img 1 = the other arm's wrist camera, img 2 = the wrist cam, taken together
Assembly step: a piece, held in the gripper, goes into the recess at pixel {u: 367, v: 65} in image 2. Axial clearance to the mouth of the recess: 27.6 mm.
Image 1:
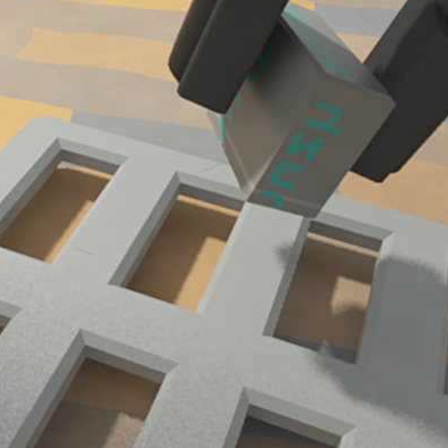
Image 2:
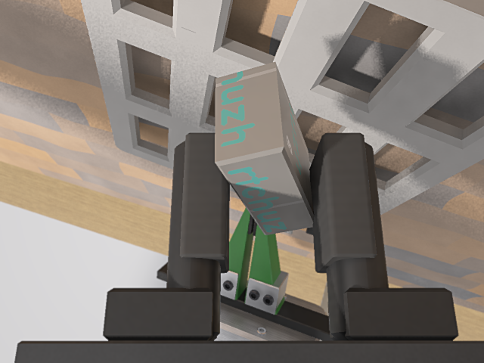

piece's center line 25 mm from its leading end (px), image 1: (317, 46)
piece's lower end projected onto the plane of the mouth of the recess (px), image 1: (234, 250)
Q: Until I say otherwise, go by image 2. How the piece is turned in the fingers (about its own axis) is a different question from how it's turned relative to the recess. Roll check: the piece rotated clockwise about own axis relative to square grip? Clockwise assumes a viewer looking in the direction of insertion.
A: no
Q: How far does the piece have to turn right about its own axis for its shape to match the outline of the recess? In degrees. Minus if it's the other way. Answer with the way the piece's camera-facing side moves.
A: 30.9
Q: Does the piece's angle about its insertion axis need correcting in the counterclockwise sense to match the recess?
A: No.
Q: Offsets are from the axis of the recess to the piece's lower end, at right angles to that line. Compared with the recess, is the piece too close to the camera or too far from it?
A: Too close
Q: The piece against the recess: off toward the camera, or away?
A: toward the camera
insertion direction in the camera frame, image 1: [-0.04, 0.70, 0.71]
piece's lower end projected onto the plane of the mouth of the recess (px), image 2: (293, 38)
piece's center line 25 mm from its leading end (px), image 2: (272, 194)
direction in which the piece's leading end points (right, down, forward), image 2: [-0.03, -0.84, 0.55]
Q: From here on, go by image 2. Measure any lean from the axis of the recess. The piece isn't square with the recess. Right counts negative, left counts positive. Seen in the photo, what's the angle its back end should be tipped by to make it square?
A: 18.9°
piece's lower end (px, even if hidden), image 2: (266, 116)
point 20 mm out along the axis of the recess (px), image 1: (356, 214)
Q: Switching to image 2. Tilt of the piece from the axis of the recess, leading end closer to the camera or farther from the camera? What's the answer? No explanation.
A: farther
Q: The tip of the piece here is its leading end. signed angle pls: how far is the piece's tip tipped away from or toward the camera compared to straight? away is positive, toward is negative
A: +11.8°
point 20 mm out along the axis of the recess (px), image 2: (352, 122)
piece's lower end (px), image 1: (251, 156)
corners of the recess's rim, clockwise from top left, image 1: (312, 213), (385, 234), (359, 359), (273, 331)
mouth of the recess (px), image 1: (333, 279)
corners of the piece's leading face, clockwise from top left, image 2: (219, 77), (273, 62), (304, 147), (261, 157)
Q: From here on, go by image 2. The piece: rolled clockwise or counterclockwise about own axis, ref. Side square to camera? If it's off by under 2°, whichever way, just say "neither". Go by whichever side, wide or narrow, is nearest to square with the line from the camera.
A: counterclockwise
